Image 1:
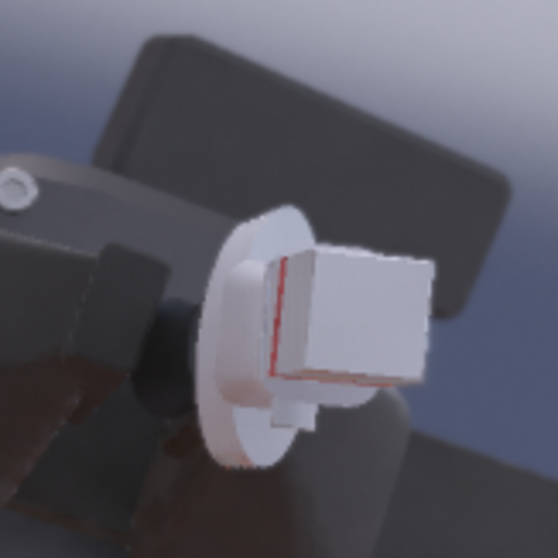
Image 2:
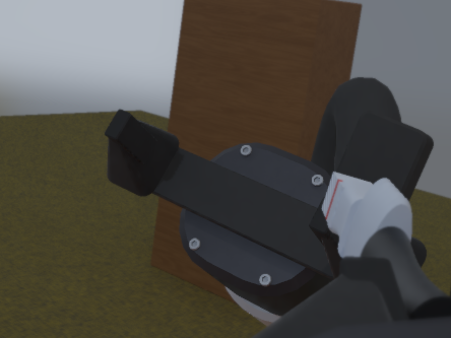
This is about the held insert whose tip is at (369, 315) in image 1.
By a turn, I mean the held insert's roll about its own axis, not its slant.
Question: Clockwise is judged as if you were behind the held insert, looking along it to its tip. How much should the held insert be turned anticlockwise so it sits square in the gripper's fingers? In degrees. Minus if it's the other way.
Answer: +15

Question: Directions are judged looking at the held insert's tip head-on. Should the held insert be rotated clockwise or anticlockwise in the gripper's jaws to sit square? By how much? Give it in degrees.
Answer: Clockwise, 15°

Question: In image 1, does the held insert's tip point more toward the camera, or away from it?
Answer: Toward

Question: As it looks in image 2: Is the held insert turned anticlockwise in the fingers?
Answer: No

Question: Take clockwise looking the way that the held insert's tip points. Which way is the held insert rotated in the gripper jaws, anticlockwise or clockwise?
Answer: Clockwise
